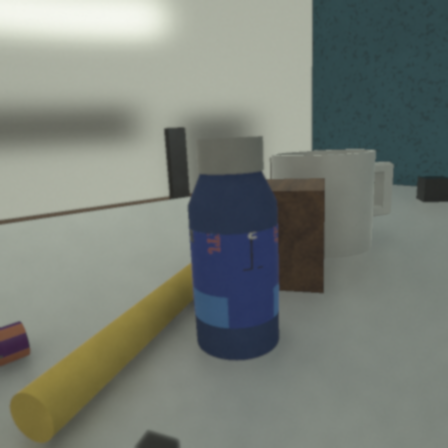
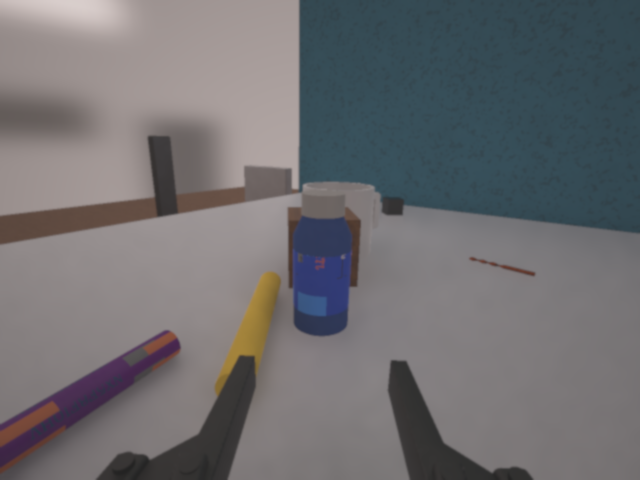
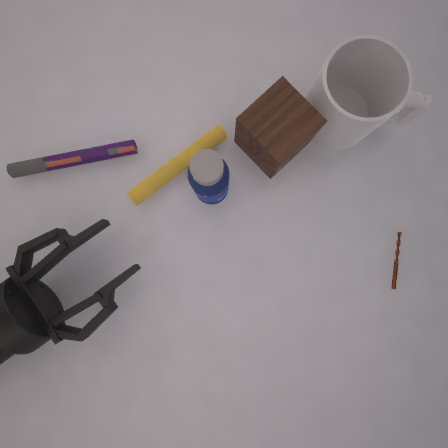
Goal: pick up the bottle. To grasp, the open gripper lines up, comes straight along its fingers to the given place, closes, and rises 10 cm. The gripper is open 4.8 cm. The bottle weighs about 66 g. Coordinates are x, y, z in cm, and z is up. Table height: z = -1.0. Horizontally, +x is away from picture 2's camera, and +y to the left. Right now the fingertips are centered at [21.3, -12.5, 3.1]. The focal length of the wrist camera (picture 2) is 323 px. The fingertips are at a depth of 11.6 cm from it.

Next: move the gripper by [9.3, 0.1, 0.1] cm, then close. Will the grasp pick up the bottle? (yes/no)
no

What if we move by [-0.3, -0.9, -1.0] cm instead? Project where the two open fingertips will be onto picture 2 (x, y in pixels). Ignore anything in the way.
[281, 400] and [414, 405]
